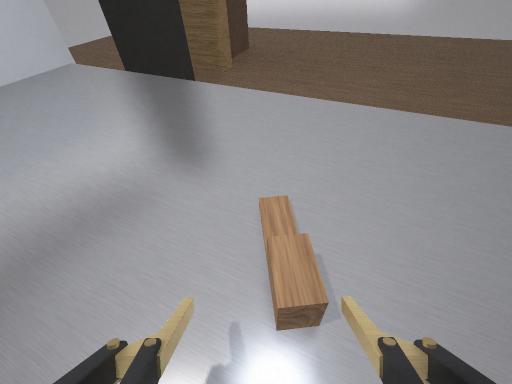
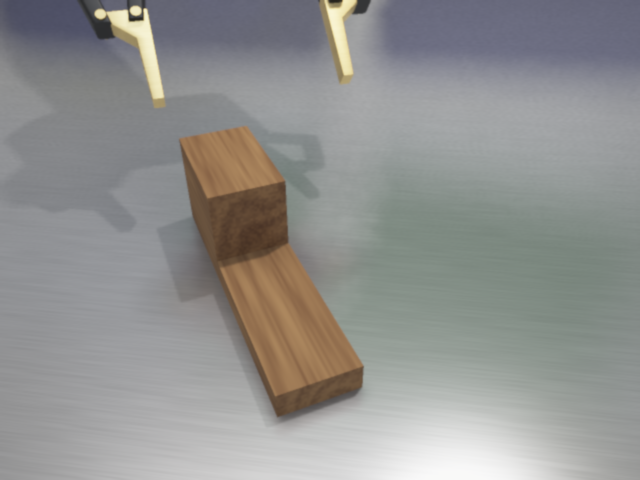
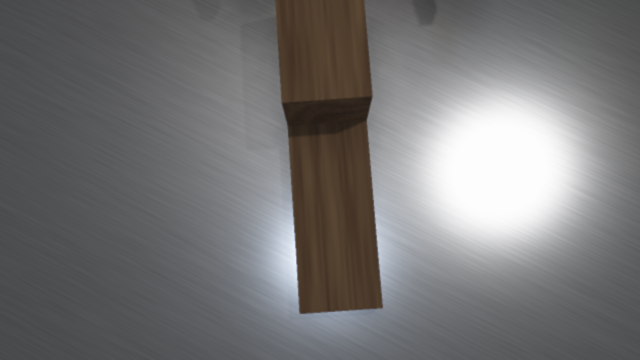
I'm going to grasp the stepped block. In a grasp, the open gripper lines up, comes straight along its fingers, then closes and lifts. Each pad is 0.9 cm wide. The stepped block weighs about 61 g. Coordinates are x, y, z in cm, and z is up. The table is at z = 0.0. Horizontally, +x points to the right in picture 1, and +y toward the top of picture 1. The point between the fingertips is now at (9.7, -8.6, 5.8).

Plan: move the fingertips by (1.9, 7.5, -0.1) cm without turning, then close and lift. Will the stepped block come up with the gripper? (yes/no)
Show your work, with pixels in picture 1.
Open fingertips: (235, 208) and (341, 205)
Their height above the table: 5.7 cm
Way in: clear.
Between the pads: nothing. They close 1.6 cm to the side of it.
Answer: no
